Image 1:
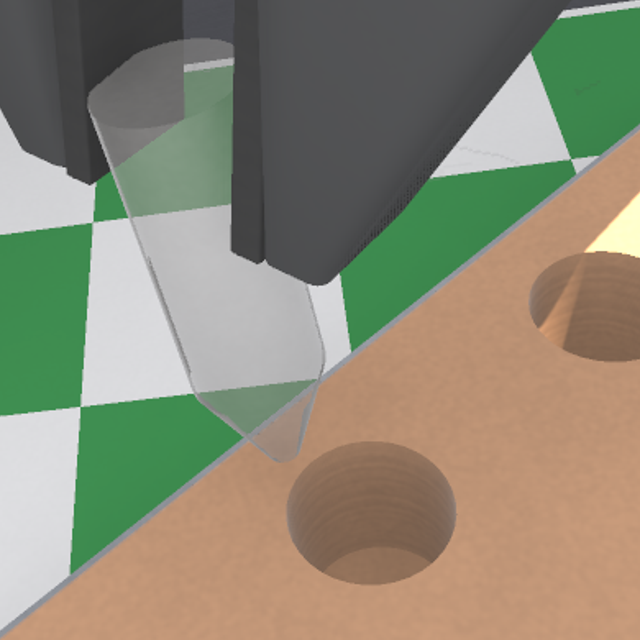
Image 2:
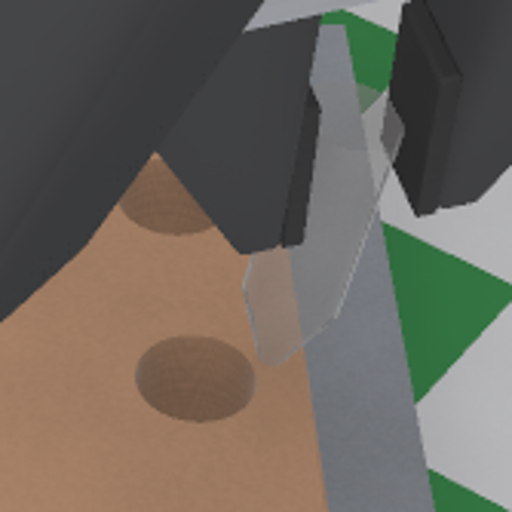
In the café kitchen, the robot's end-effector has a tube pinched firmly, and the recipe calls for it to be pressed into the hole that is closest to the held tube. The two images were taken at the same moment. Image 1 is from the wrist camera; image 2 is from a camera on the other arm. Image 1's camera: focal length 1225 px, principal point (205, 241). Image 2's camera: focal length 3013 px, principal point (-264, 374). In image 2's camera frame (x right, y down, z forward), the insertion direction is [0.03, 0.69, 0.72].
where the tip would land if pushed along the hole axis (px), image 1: (286, 462)
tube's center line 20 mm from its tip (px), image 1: (226, 267)
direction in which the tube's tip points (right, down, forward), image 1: [0.25, 0.77, 0.58]
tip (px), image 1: (284, 449)
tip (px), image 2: (270, 357)
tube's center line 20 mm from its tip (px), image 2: (314, 228)
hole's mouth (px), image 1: (370, 509)
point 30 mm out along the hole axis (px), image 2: (217, 181)
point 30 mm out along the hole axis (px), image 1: (339, 242)

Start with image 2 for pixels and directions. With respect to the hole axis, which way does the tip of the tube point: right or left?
left

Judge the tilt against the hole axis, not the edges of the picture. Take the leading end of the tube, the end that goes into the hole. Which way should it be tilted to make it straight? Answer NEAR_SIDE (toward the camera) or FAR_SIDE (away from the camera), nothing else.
FAR_SIDE

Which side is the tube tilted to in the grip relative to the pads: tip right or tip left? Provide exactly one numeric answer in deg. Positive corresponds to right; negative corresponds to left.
-12.7
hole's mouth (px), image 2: (195, 378)

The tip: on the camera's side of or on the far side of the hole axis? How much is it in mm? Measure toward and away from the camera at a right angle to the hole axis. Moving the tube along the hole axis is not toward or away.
3.0 mm to the far side

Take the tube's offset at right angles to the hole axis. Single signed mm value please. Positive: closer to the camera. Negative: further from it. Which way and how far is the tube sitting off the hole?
-3.0
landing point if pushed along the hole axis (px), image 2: (268, 368)

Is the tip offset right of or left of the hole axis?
right

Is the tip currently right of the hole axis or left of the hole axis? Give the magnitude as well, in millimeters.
7.9 mm right
